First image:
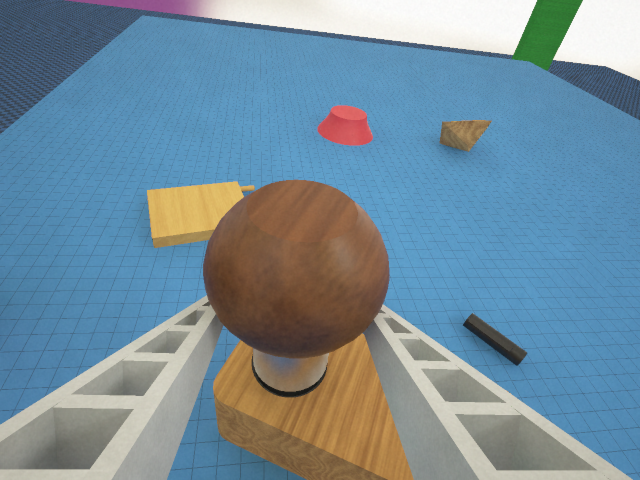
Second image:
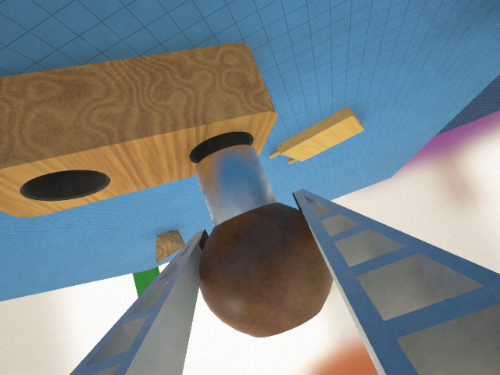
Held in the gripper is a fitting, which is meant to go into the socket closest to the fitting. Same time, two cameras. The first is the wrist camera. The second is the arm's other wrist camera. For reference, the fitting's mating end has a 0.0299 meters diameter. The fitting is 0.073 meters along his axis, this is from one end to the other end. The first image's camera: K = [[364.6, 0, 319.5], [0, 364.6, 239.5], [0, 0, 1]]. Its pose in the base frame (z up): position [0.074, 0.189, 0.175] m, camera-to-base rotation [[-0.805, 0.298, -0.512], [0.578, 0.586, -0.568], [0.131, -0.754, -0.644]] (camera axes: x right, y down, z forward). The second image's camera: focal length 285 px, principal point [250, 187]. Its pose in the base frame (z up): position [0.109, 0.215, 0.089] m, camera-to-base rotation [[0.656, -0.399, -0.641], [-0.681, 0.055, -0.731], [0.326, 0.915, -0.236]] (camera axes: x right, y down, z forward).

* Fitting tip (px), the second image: [225, 159]
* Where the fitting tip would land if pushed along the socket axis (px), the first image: [289, 367]
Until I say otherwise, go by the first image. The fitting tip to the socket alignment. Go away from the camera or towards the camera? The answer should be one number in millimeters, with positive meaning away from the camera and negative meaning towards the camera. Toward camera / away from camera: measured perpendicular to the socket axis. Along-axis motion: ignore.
+3.2
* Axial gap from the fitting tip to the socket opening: 6.8 mm
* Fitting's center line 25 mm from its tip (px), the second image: [244, 209]
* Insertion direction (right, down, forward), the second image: [-0.33, -0.92, 0.24]
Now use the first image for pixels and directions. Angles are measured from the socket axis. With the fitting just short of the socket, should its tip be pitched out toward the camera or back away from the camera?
Back away from the camera
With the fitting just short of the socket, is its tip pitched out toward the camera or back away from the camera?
Out toward the camera
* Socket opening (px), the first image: [289, 360]
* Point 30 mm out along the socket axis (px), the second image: [242, 207]
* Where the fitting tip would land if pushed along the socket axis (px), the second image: [220, 147]
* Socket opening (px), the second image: [222, 149]
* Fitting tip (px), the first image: [290, 358]
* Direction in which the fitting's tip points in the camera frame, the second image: [-0.36, -0.91, 0.20]
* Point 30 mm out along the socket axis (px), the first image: [296, 316]
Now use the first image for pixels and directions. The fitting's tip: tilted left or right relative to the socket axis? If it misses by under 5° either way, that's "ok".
ok
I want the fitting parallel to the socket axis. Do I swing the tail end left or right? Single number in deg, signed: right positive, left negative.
+2
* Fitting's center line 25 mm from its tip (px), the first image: [293, 318]
